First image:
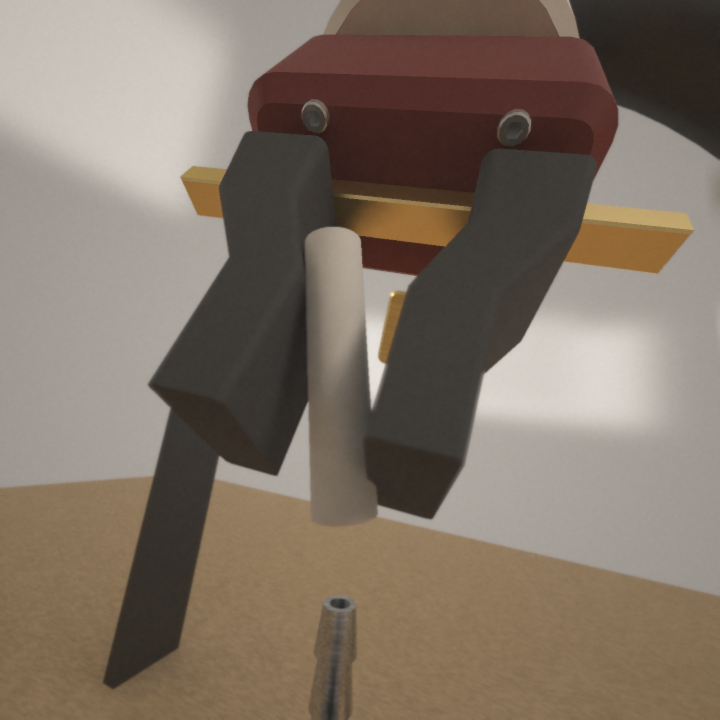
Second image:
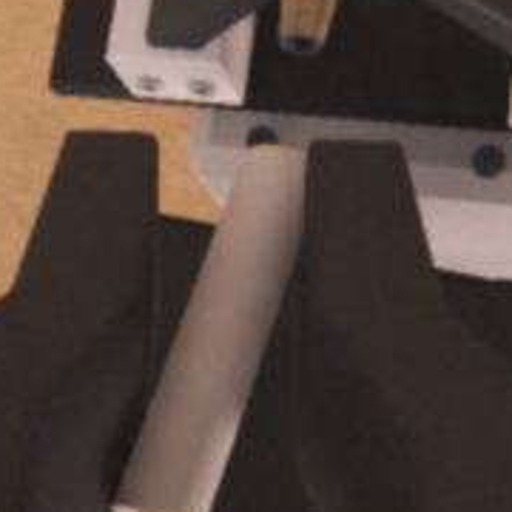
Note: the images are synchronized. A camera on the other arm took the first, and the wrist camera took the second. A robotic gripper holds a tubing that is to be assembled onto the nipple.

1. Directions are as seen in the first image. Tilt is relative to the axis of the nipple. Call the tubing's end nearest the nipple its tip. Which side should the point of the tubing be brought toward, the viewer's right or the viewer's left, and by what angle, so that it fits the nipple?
The viewer's left, 8°
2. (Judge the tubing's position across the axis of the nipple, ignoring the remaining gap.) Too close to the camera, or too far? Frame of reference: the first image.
Too close.
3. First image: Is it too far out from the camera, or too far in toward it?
Too far in toward the camera, 4.7 mm.
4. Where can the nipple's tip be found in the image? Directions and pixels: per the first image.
(339, 603)
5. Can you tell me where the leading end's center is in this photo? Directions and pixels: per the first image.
(344, 518)
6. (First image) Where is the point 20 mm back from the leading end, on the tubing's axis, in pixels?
(337, 355)
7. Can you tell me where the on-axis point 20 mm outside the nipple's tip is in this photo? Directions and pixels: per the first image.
(354, 440)
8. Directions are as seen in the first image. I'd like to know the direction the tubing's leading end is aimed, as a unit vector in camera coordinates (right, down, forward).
[0.06, 0.97, -0.22]
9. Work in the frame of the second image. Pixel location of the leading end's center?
(284, 165)
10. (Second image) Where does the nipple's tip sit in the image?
(300, 43)
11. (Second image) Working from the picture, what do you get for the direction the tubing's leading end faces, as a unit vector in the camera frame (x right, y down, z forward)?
[0.34, -0.86, 0.39]
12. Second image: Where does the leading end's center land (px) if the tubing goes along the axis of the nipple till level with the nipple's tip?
(302, 69)
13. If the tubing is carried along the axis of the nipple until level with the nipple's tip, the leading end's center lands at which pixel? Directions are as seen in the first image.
(335, 623)
